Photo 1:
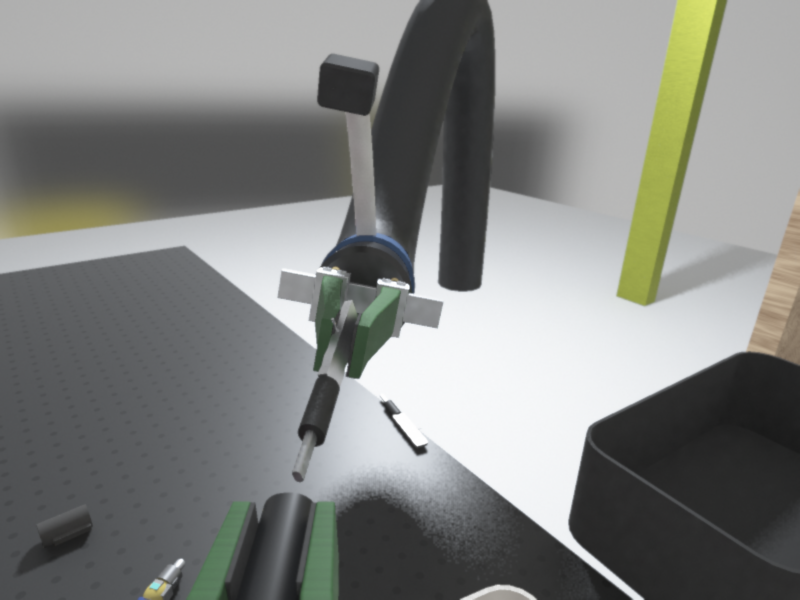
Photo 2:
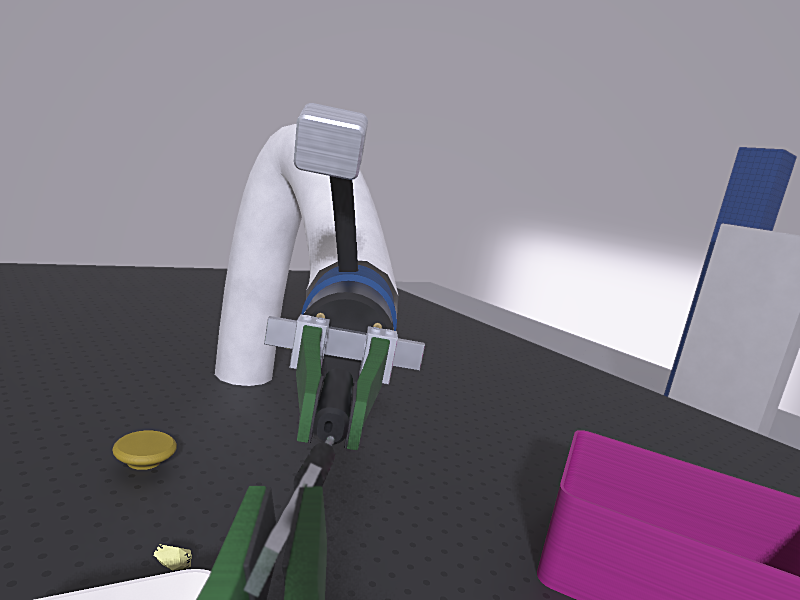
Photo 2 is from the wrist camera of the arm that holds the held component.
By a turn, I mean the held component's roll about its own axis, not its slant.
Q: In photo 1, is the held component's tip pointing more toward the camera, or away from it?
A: toward

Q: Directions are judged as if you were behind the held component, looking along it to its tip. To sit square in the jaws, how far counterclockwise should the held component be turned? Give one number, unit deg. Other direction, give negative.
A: 25
